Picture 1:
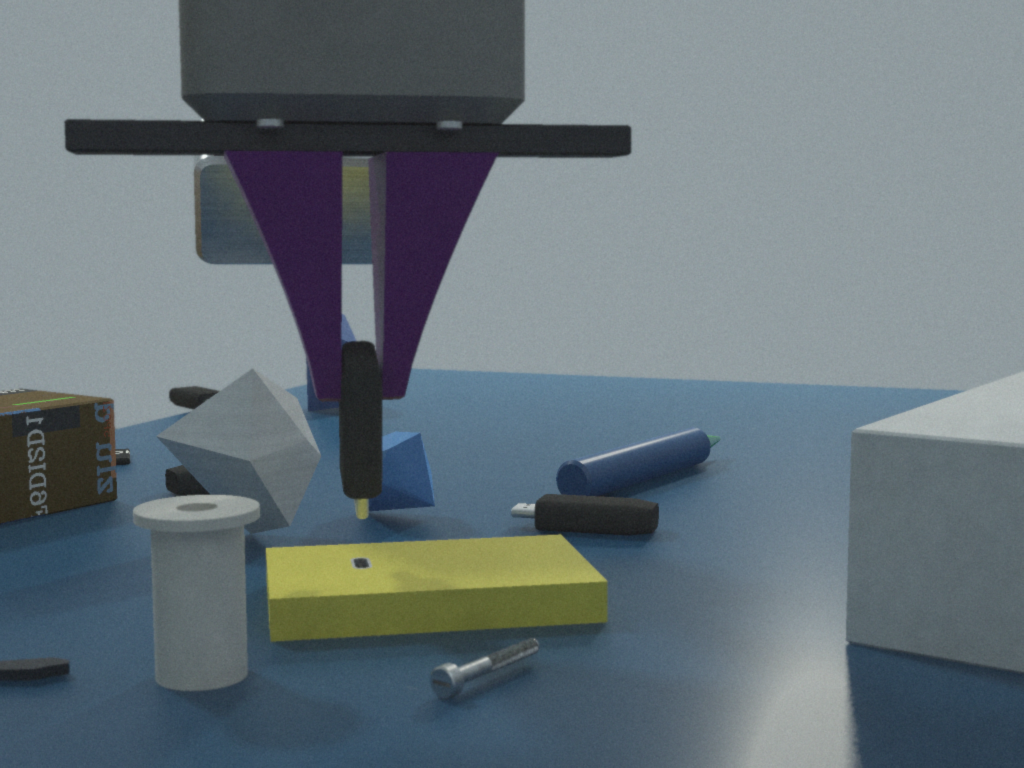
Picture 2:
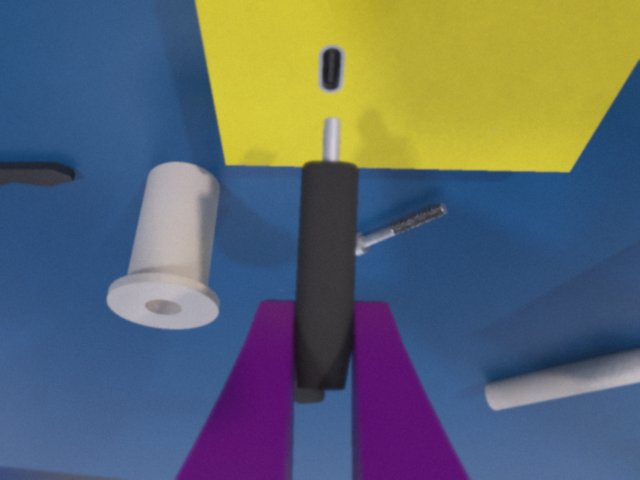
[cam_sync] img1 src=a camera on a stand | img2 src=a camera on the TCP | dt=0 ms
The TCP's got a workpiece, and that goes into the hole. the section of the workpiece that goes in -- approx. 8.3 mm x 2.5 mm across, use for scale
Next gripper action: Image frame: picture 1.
Swing the workpiece's back end 25° away from the viewer, pivoting on its leading end. Then guide it straight in.
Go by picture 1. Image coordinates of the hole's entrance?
(361, 563)
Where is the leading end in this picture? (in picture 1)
(360, 508)
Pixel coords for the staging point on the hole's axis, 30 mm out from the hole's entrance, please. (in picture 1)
(359, 423)
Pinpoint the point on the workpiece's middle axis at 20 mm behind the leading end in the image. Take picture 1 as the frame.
(360, 429)
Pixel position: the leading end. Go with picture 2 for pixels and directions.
(332, 125)
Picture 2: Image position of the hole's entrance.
(331, 69)
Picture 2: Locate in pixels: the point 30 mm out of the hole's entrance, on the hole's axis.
(331, 228)
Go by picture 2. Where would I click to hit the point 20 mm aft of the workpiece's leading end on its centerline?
(326, 259)
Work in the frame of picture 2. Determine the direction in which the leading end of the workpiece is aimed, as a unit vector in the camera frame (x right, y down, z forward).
[0.04, -0.99, 0.12]
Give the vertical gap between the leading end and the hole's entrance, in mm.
11.9 mm
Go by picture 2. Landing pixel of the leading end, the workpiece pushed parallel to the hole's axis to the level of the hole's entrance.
(332, 69)
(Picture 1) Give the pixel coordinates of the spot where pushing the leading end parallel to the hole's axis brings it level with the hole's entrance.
(361, 563)
